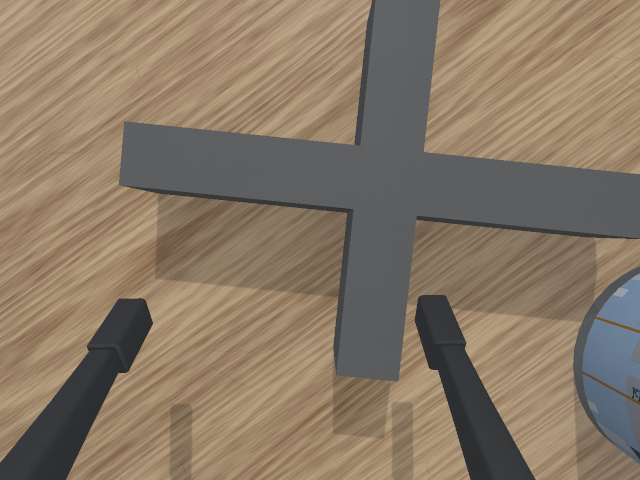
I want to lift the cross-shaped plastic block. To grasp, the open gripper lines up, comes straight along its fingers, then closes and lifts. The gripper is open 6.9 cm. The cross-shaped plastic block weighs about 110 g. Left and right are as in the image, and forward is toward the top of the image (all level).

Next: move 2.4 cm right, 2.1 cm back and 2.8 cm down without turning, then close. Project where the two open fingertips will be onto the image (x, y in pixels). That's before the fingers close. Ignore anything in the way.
(260, 355) and (466, 353)

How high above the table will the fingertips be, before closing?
0.8 cm

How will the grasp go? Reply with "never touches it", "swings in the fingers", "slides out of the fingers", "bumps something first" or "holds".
holds
